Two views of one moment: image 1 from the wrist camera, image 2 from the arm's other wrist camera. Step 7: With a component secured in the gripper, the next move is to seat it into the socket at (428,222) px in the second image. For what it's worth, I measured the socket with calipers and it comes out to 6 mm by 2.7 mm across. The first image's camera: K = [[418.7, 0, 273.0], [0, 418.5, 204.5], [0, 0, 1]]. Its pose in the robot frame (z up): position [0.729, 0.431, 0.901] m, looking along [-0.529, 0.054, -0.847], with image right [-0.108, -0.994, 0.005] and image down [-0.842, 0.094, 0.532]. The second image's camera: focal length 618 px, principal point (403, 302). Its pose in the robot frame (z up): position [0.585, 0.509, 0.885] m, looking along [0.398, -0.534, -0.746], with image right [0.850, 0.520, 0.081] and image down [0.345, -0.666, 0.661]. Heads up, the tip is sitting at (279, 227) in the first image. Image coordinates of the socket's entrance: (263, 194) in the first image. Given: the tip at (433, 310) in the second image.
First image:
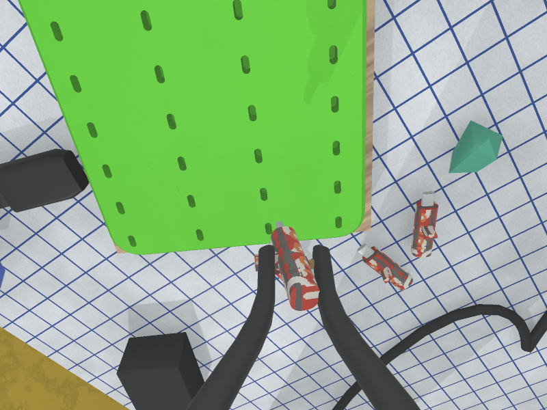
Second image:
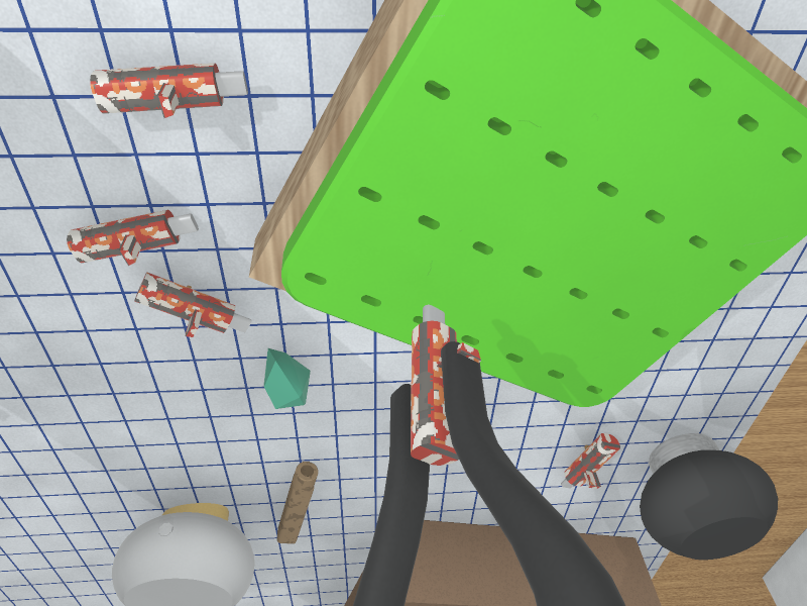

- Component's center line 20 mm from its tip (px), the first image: (292, 264)
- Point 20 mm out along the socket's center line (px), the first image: (262, 222)
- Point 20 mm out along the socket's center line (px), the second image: (438, 272)
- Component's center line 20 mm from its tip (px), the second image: (435, 387)
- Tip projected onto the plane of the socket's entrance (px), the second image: (421, 242)
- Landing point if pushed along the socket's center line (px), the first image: (278, 189)
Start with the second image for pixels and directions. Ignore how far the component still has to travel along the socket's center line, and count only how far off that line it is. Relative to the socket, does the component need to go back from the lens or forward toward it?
Forward toward the lens, 5 mm.
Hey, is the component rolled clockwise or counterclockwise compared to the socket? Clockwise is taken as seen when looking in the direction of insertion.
Clockwise
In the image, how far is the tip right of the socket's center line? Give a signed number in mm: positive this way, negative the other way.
-3
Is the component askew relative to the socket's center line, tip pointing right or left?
Right
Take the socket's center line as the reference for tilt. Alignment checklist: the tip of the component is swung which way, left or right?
right
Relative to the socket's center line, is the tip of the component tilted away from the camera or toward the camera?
Toward
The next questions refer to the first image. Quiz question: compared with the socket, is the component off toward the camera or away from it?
Toward it
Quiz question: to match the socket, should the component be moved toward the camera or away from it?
Away from it
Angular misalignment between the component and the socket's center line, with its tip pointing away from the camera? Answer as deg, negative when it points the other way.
1
